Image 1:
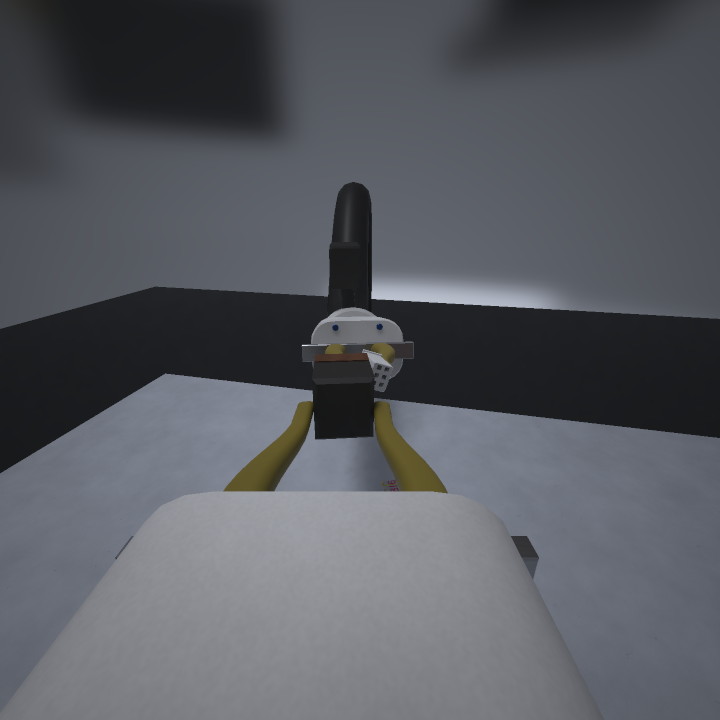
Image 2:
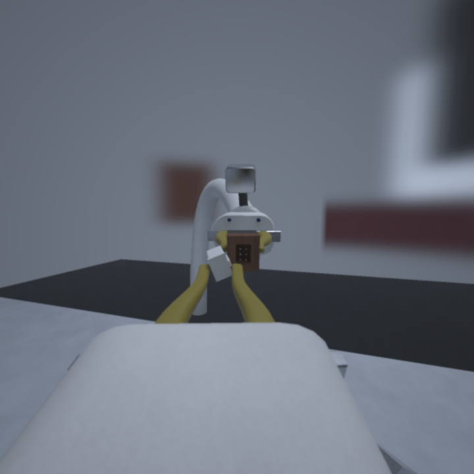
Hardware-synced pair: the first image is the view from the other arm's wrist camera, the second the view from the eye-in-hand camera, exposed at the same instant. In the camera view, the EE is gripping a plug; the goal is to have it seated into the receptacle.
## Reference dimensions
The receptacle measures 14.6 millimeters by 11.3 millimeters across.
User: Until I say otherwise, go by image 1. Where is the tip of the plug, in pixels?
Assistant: [379, 377]
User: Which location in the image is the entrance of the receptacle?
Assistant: [341, 380]
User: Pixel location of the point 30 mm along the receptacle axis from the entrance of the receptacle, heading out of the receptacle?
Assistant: [339, 358]
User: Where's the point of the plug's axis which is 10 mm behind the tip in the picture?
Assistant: [373, 371]
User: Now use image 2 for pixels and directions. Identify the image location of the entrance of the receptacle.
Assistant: [243, 253]
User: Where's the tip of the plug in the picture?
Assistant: [216, 257]
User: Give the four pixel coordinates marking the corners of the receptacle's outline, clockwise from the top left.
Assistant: [235, 244], [251, 244], [250, 263], [235, 263]
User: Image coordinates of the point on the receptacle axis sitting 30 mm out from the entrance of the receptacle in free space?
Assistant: [246, 266]
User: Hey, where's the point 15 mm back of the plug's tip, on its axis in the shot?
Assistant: [219, 264]
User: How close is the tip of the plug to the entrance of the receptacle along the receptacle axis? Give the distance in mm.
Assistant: 4.1 mm
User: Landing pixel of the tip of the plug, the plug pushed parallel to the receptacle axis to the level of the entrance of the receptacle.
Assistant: [217, 255]
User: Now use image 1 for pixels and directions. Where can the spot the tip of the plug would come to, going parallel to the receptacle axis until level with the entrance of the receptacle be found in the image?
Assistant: [381, 380]
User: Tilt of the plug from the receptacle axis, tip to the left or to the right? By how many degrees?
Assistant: 11 degrees right
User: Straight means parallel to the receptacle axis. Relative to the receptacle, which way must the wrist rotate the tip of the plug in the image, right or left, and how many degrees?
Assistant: Left, 11 degrees
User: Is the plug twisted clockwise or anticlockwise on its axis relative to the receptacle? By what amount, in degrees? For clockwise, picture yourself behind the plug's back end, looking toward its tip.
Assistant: 20 degrees anticlockwise
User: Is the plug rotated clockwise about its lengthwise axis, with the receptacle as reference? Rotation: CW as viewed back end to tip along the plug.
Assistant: No
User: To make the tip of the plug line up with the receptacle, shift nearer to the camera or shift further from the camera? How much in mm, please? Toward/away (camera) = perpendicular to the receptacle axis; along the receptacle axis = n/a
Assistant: 5.0 mm nearer
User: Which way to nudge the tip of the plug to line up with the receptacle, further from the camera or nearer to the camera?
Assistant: Nearer
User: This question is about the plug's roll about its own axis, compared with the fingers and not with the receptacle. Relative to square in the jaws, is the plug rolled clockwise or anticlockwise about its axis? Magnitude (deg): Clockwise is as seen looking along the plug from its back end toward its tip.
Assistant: 20 degrees anticlockwise
